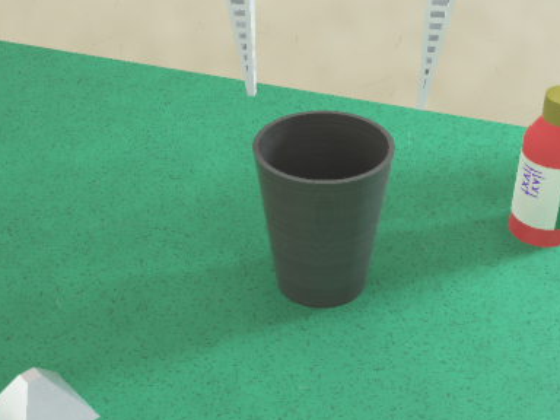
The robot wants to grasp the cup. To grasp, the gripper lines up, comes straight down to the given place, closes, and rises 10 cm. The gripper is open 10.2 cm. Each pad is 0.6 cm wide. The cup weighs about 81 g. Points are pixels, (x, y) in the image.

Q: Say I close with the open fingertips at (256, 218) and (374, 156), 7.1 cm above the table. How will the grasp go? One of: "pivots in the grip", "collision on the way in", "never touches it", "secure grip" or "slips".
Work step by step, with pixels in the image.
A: Way in: clear.
The fingers overlap it by 3.2 cm from their tips.
Width at the pads: 8.3 cm
Once gripped, the pads press on it head-on.
Weight: about 81 g
Center of mass: (322, 219), 0.5 cm horizontally from the middle of where it's gripped
The pads can hold that.
Answer: secure grip
